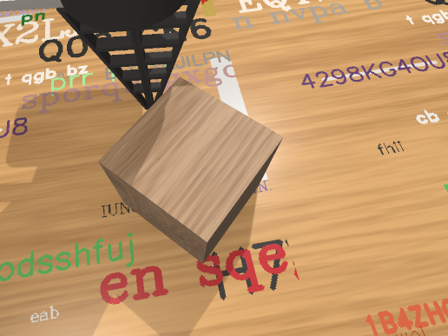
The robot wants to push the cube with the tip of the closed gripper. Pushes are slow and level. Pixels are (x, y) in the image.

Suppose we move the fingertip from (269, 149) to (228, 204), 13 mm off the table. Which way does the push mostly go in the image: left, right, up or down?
down

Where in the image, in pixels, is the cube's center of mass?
(192, 175)

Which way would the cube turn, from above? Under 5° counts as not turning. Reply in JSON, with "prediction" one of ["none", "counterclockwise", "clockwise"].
{"prediction": "clockwise"}
